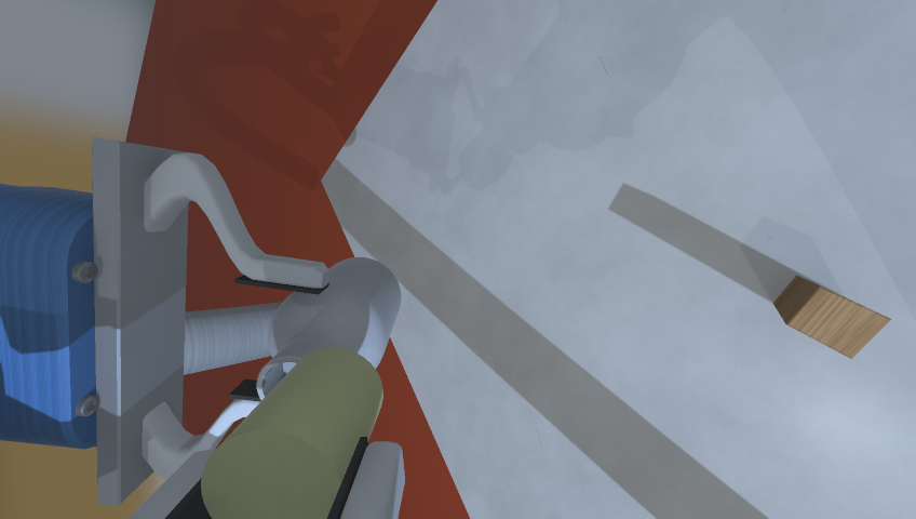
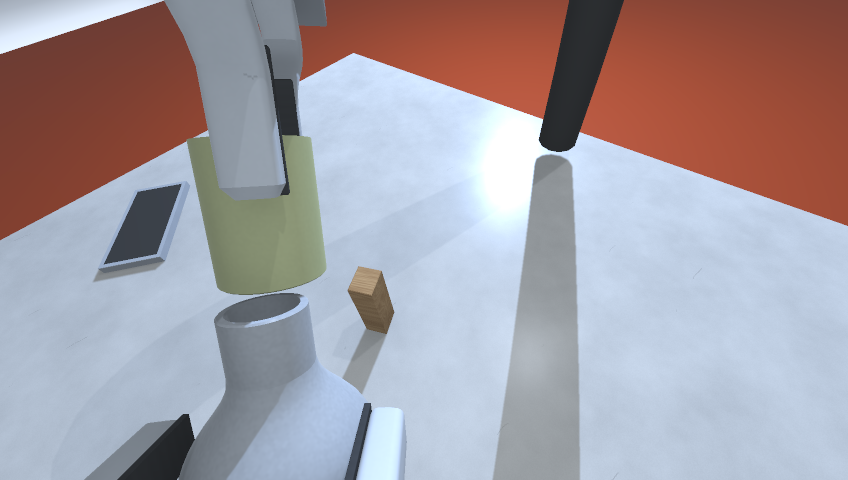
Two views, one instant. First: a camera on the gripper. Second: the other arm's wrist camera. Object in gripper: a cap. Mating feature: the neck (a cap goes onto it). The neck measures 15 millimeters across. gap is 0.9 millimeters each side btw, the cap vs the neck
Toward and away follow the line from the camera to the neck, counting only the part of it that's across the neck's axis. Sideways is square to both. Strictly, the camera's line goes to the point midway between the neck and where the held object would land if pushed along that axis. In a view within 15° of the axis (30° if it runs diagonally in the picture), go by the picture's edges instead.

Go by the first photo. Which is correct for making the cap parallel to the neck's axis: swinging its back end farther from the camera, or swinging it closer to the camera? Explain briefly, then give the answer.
Leading end at [336, 390]
20 mm back along its center line: [294, 459]
If it were straight, that would be at [301, 457]
The difference has a component of 5.3 px farther from the camera
At about 5.59 px/mm, that's 5.3 / 5.59 = 0.9 mm
Its back end leans asin(0.9 / 20) = 3° that way, so its leading end points closer to the camera
=> Closer
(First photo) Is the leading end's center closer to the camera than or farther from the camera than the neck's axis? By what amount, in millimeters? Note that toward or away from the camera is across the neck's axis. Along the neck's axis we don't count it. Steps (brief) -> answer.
The first photo: leading end at [336, 390], neck at [290, 387]
The second photo: leading end at [275, 275], neck at [263, 307]
Let g be the gap along the axis, d the offset away from the first photo's camera, and s the offset to the right in the first photo
s ≈ 8.8 mm
In the first photo it looks -4.3 mm out along the axis: 0.58 g + 0.81 d - 0.07 s = -4.3
In the second photo it looks 5.9 mm out along the axis: 0.95 g - 0.25 d + 0.19 s = 5.9
Solving: g = 2.7 mm, d = -6.5 mm
=> 6.5 mm closer
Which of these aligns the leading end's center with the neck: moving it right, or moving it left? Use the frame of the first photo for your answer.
Left
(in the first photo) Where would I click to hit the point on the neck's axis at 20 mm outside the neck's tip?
[241, 450]
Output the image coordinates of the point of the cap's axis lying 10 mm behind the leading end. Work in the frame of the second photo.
[267, 227]
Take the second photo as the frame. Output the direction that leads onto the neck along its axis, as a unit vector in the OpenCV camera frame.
[0.07, 0.98, 0.19]
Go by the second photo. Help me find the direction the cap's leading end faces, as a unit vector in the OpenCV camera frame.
[0.04, 0.97, 0.24]
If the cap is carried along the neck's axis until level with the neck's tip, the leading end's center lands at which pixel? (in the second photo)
[277, 287]
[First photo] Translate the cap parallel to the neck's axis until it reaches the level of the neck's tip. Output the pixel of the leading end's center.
[339, 384]
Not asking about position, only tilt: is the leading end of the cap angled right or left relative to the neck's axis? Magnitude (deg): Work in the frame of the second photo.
0°
